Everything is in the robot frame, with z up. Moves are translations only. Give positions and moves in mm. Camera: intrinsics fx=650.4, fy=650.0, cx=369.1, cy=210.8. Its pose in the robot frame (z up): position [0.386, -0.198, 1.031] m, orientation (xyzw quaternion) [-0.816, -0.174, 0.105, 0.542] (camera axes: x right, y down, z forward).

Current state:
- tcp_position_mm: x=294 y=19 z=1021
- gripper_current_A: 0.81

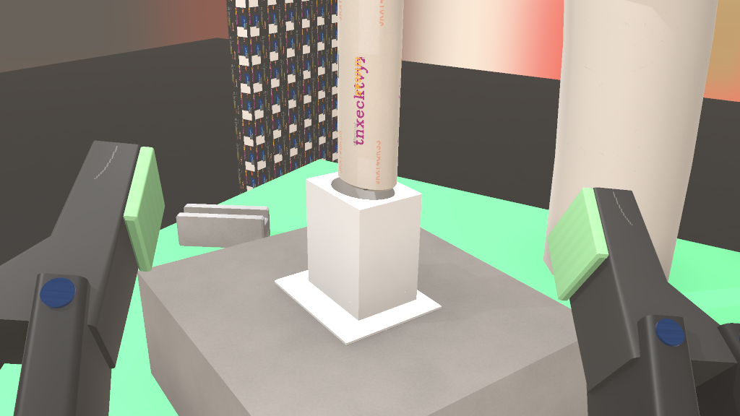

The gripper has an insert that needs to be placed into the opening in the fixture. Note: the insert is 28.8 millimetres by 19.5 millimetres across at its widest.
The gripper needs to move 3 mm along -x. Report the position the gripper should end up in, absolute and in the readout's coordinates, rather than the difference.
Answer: x=291 y=19 z=1021
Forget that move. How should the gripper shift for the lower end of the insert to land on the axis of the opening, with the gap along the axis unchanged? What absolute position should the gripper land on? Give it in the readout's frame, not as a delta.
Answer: x=291 y=22 z=1021
